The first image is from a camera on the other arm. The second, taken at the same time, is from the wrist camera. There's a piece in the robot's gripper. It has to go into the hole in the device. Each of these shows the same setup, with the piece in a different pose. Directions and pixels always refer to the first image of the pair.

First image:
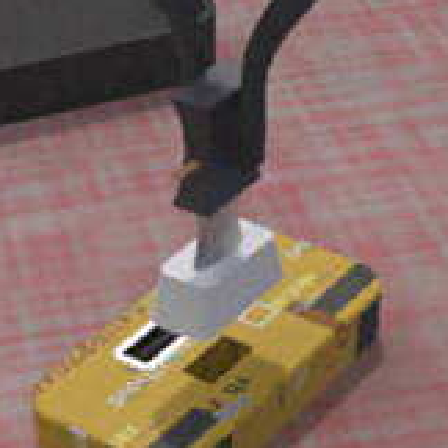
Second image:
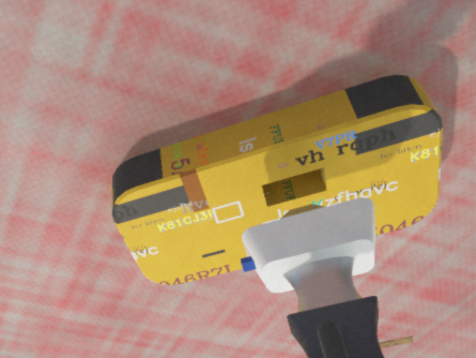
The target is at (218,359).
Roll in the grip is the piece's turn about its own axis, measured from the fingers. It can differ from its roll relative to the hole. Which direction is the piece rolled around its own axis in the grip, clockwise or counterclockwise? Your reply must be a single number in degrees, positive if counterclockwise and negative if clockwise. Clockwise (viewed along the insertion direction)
0

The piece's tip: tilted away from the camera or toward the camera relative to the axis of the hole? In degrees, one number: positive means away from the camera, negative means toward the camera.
0
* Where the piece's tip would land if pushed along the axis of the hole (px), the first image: (218,359)

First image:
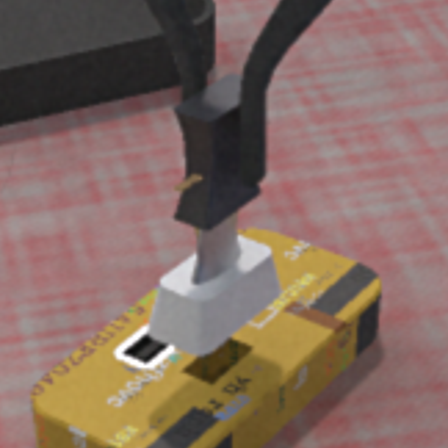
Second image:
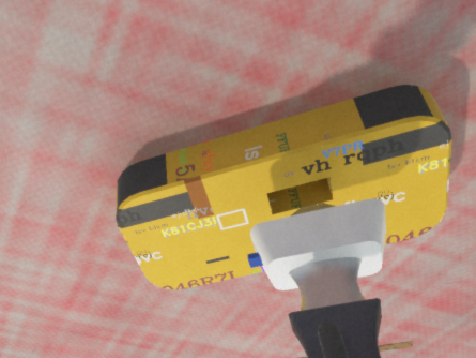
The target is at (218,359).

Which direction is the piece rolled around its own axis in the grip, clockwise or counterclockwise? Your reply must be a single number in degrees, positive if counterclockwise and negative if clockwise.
0

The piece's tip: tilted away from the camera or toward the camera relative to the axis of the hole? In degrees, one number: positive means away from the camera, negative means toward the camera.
-2
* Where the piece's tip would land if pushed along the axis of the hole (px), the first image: (214,365)

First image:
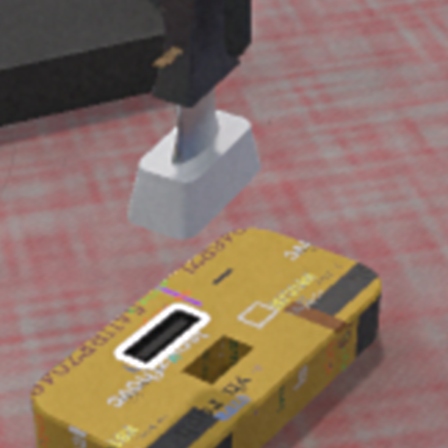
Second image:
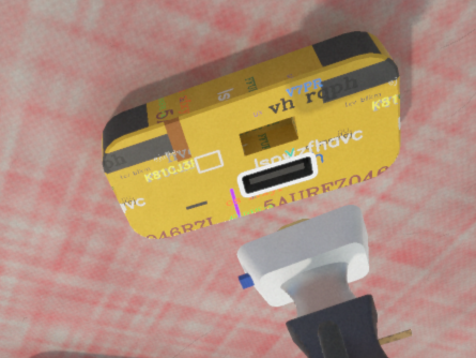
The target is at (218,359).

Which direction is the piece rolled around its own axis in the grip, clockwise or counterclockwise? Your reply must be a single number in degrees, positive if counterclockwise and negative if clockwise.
5

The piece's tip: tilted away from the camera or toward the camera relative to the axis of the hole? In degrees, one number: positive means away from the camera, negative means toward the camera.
4
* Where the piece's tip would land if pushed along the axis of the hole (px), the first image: (196,347)
